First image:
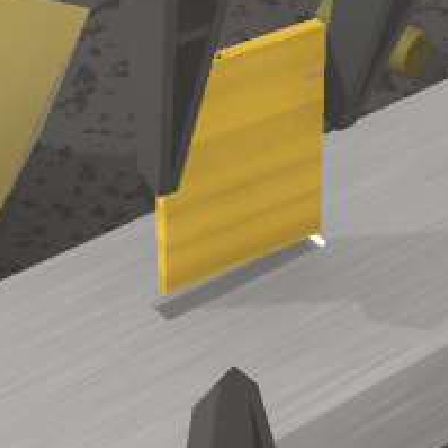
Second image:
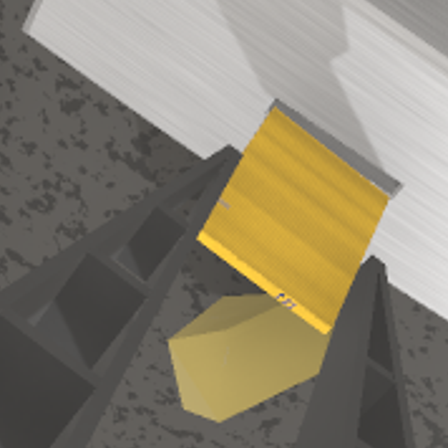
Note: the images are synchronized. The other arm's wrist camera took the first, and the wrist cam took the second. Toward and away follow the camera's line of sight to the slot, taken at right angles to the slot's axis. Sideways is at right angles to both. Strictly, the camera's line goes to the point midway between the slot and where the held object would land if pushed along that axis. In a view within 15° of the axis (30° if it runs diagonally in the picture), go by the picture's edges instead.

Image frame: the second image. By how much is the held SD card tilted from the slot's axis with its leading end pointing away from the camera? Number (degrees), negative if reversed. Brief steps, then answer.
If it were straight, the held SD card would be seen about 37° from end-on
It's seen about 39° from end-on
Its rear end leans 39 - 37 = 2° away from the camera, so its leading end points toward the camera
=> -2

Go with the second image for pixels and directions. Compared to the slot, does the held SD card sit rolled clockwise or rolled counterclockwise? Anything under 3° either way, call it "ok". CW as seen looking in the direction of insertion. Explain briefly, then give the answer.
Across its leading end, its midline runs from (271, 109) to (386, 200)
Matched to the slot, that would run from (269, 113) to (389, 197)
So it's rolled about 4° clockwise
=> Clockwise

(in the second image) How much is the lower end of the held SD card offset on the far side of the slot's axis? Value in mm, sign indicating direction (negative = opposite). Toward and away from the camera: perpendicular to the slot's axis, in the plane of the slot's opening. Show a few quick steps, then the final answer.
The second image: leading end at (329, 155), slot at (332, 148)
The first image: leading end at (241, 259), slot at (240, 272)
Let g be the gap along the axis, d the offset away from the second image's camera, and s the offset to the right in the second image
s ≈ 0.0 mm
In the second image it looks 1.2 mm out along the axis: 0.59 g + 0.8 d = 1.2
In the first image it looks 0.1 mm across the axis (right is positive): -0.72 d - 0.7 s = 0.1
Solving: g = 2.2 mm, d = -0.1 mm
=> -0.1

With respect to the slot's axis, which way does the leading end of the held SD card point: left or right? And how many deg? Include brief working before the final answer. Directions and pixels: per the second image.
Leading end at (329, 155)
30 mm back along its center line: (264, 272)
If it were straight, that would be at (270, 269)
The difference has a component of 4.0 px left
At about 7.12 px/mm, that's 4.0 / 7.12 = 0.6 mm
Its rear end leans asin(0.6 / 30) = 1° that way, so its leading end points right
=> Right, 1°

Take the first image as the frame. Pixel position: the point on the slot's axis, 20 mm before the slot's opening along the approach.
(242, 147)

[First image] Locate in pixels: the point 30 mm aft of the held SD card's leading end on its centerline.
(241, 61)

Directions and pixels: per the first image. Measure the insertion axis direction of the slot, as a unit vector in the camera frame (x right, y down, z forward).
[-0.02, 0.88, 0.48]

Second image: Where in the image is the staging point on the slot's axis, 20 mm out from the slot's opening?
(296, 219)

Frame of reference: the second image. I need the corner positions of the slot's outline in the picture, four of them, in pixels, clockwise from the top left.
(274, 99), (399, 185), (390, 196), (266, 112)

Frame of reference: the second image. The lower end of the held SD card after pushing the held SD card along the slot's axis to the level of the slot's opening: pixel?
(333, 148)

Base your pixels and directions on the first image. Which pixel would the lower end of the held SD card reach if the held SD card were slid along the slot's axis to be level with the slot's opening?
(240, 273)
